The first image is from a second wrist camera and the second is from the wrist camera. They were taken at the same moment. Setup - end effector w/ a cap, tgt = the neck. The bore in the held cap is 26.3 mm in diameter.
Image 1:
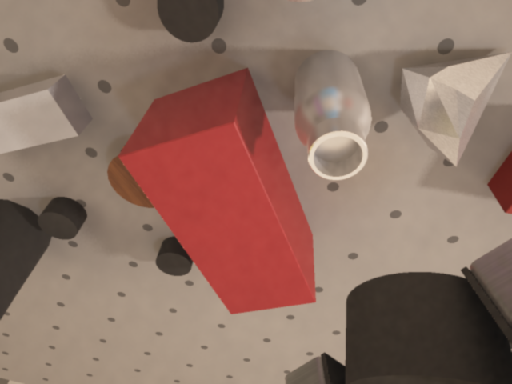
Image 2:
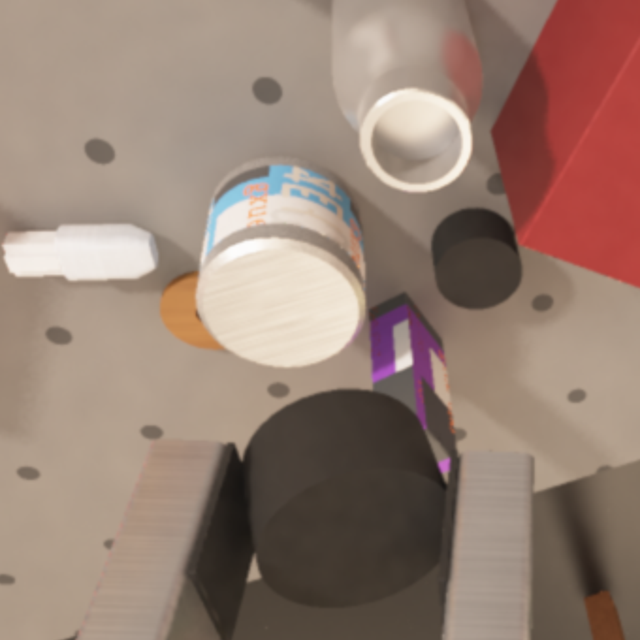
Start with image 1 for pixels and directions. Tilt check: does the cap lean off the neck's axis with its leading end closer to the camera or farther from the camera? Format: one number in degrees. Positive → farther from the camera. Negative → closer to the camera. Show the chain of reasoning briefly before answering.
If it were straight, the cap would be seen about 58° from end-on
It's seen about 66° from end-on
Its rear end leans 66 - 58 = 8° farther from the camera, so its leading end points closer to the camera
Answer: -8

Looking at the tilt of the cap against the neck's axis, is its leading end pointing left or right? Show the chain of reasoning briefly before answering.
Leading end at (417,305)
10 mm back along its center line: (423,354)
If it were straight, that would be at (430,350)
The difference has a component of 7.6 px left
At about 5.55 px/mm, that's 7.6 / 5.55 = 1.4 mm
Its rear end leans asin(1.4 / 10) = 8° that way, so its leading end points right
Answer: right

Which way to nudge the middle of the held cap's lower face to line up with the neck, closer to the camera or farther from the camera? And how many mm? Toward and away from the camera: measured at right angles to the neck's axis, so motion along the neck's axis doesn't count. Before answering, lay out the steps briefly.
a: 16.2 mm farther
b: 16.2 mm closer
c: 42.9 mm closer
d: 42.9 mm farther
Image 1: leading end at (417,305), neck at (337,157)
Image 2: leading end at (337,459), neck at (417,144)
Let g be the gap along the axis, d the offset away from image 1's camera, and s the offset to the right in image 1
s ≈ 12.9 mm
In image 1 it looks 33.5 mm out along the axis: 0.57 g + 0.82 d - 0.06 s = 33.5
In image 2 it looks 46.4 mm out along the axis: 0.48 g - 0.75 d - 0.45 s = 46.4
Solving: g = 83.4 mm, d = -16.2 mm
Answer: a
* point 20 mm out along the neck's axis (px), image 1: (342,187)
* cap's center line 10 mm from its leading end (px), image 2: (349,503)
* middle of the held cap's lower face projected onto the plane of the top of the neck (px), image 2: (334,182)
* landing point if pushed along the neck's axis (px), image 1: (363,115)

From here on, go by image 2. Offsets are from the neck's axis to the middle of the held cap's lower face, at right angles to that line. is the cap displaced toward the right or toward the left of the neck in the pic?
toward the left

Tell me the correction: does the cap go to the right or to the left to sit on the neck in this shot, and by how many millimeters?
To the right, 18.7 millimeters

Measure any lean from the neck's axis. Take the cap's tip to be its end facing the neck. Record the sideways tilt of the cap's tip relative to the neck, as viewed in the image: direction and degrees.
Left, 11°

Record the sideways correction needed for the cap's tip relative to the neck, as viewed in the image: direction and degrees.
Right, 11°
